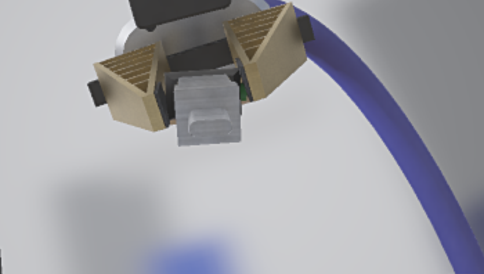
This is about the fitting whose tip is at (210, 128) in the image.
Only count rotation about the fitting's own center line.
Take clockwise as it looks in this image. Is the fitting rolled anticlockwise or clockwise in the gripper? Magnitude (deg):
14° clockwise

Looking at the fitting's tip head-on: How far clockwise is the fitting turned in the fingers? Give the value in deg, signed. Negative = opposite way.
14
